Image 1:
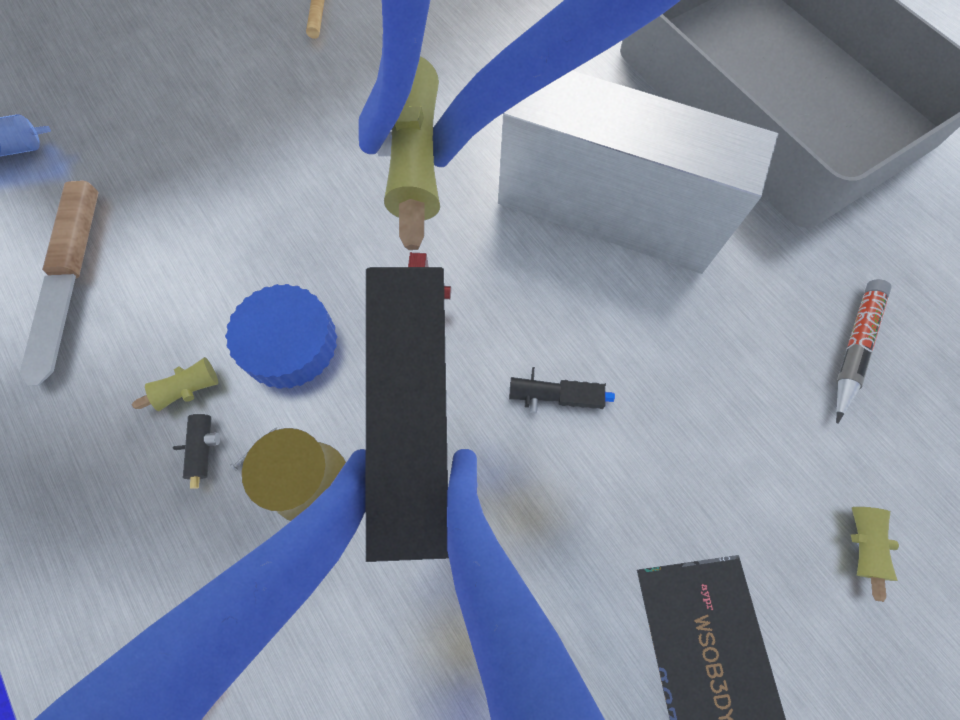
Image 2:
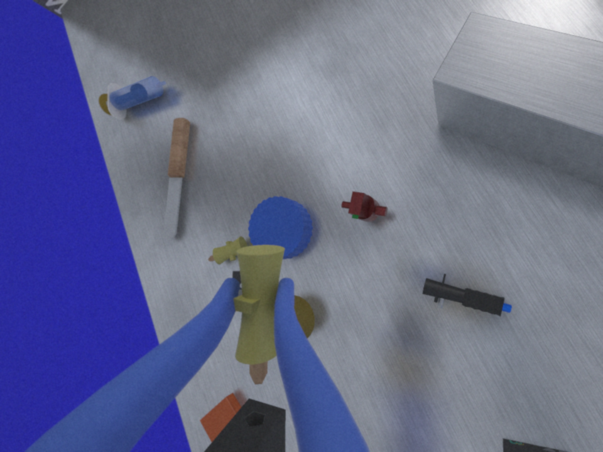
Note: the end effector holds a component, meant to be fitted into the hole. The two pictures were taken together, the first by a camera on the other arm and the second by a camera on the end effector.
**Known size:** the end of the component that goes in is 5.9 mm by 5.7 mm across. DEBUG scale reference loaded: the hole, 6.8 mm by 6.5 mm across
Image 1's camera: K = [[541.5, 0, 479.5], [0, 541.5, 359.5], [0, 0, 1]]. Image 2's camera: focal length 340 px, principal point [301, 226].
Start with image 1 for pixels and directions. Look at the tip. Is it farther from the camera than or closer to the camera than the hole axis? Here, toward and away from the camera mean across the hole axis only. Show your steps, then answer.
Image 1: tip at [412, 247], hole at [412, 295]
Image 2: tip at [258, 381], hole at [255, 418]
Let g be the gap along the axis, d the offset away from image 1's camera, and s the offset to the right in image 1
s ≈ 0.1 mm
In image 1 it looks 11.0 mm out along the axis: 0.97 g - 0.24 d = 11.0
In image 2 it looks 10.5 mm out along the axis: 0.77 g + 0.56 d - 0.29 s = 10.5
Solving: g = 11.9 mm, d = 2.4 mm
=> Farther
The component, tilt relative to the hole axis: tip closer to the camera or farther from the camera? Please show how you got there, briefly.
Tip at [412, 247]
30 mm back along its center line: [412, 131]
If it were straight, that would be at [411, 127]
The difference has a component of 3.7 px farther from the camera
At about 2.25 px/mm, that's 3.7 / 2.25 = 1.6 mm
Its back end leans asin(1.6 / 30) = 3° that way, so its tip points closer to the camera
=> Closer
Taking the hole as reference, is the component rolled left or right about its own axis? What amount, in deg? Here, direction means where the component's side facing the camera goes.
6° left
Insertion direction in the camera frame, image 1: [0.03, 0.99, -0.12]
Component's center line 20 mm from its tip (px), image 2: [259, 323]
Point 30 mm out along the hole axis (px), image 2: [253, 333]
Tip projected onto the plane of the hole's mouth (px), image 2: [258, 413]
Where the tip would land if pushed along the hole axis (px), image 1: [413, 297]
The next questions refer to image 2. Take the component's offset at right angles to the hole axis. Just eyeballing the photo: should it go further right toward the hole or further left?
It should go further left.
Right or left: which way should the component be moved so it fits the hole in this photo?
left
